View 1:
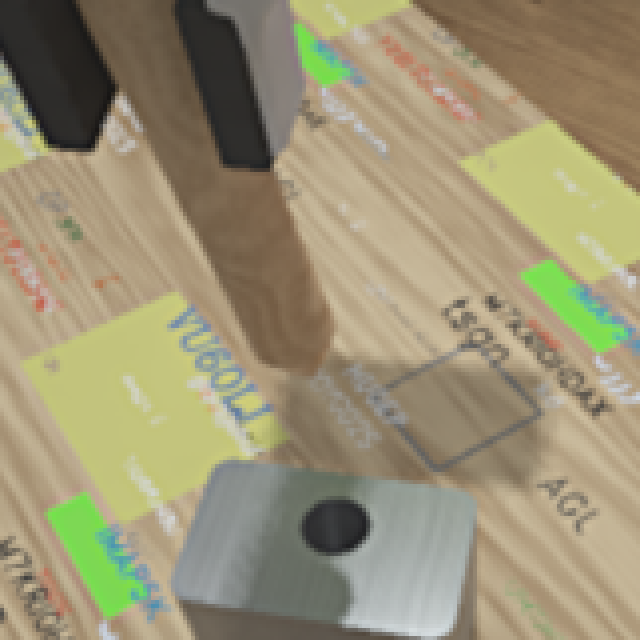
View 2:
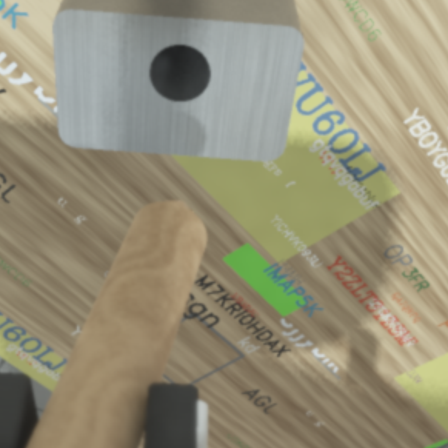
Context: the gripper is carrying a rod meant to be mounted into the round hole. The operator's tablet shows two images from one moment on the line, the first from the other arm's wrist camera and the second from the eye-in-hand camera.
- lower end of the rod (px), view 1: (310, 372)
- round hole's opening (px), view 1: (335, 526)
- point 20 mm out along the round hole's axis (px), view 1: (325, 470)
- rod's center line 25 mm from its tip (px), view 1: (261, 263)
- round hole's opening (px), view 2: (180, 74)
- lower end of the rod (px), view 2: (180, 206)
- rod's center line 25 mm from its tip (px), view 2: (149, 284)
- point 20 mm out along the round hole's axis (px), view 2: (177, 112)
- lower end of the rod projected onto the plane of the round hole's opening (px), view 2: (186, 87)
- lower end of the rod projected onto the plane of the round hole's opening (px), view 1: (340, 540)

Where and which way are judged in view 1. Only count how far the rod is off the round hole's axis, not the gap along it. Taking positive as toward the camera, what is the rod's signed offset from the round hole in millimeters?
+4.1 mm

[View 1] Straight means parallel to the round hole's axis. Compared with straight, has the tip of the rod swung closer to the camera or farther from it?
closer

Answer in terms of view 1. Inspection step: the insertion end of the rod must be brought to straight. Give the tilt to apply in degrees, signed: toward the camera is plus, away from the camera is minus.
-4°

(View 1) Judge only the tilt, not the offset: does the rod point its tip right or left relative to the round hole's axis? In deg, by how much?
11 deg right

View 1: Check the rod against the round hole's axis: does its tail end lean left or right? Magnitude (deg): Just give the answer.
11 deg left

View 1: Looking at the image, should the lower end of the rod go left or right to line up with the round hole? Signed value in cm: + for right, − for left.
-0.05

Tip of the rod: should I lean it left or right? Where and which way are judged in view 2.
Left.

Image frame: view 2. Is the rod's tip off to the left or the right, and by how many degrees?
The right, 12°
